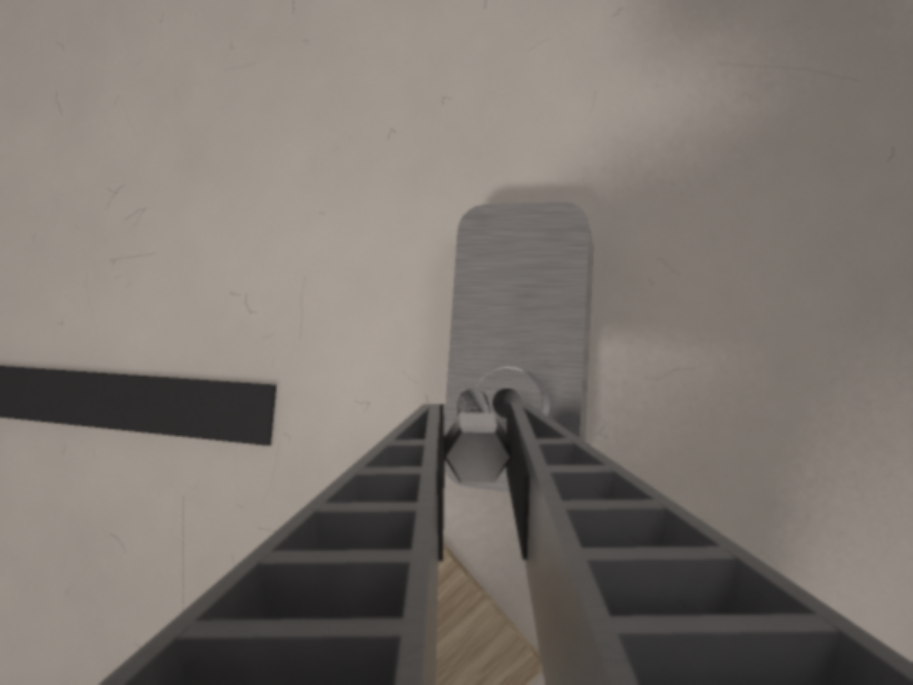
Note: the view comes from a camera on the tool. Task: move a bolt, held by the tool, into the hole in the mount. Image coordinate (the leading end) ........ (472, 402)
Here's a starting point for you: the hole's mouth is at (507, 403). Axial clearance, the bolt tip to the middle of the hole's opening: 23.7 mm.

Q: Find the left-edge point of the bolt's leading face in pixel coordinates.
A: (457, 403)
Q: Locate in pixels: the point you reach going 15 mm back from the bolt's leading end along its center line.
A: (475, 427)
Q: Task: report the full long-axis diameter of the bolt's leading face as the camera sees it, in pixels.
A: 31
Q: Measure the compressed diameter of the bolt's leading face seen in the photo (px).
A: 29
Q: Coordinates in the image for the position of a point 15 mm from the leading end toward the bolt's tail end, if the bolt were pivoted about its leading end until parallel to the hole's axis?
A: (455, 402)
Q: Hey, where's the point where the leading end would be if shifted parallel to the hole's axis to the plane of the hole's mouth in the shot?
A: (493, 402)
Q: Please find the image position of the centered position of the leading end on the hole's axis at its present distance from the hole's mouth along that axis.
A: (487, 403)
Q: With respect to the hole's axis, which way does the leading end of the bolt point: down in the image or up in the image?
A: up
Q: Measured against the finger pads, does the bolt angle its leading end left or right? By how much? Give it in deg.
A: 0°
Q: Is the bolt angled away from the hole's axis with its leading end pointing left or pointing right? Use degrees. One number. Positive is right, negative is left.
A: -16
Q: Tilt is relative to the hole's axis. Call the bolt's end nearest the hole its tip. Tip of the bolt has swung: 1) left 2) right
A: 1
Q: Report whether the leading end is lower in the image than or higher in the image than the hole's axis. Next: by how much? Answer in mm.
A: 0.2 mm higher
